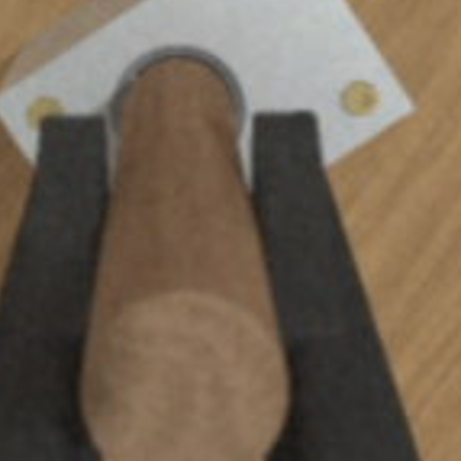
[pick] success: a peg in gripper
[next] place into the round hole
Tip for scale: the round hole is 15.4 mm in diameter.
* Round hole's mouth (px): (178, 111)
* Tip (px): (177, 112)
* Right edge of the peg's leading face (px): (231, 112)
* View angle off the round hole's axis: 13°
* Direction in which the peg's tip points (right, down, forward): [-0.01, -0.09, 1.00]
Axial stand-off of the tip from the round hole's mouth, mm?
Hard to tell from nearly end-on: probably 0 to 10 mm. A look from the side would help.
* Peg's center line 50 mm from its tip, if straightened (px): (178, 222)
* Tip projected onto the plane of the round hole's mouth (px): (177, 111)
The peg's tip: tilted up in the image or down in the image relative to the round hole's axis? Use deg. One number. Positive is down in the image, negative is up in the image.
0
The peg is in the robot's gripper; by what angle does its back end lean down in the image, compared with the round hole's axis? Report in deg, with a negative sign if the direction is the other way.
0
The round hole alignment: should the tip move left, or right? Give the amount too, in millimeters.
0 mm
